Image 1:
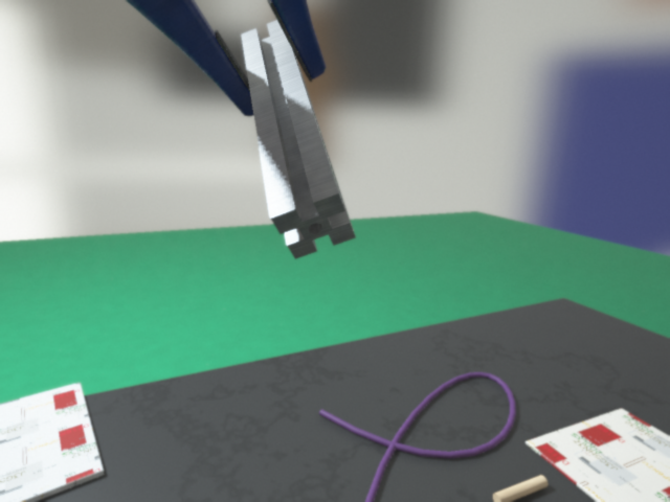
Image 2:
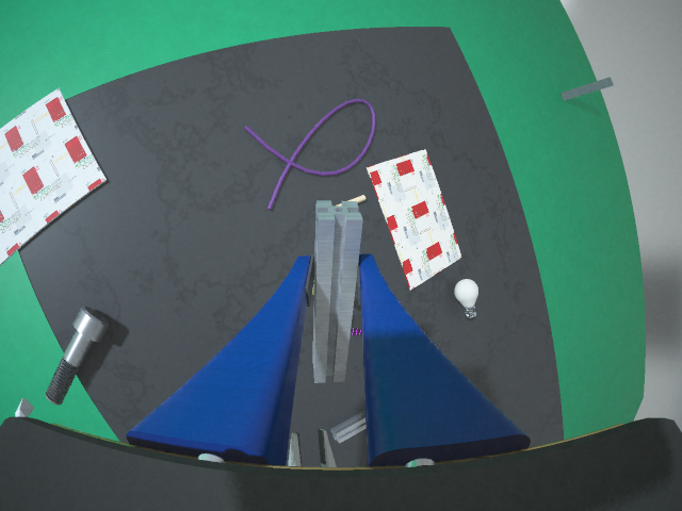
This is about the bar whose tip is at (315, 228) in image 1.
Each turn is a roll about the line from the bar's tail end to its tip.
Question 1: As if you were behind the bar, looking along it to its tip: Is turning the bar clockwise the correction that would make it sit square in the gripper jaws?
Yes

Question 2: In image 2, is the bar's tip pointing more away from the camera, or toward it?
Away
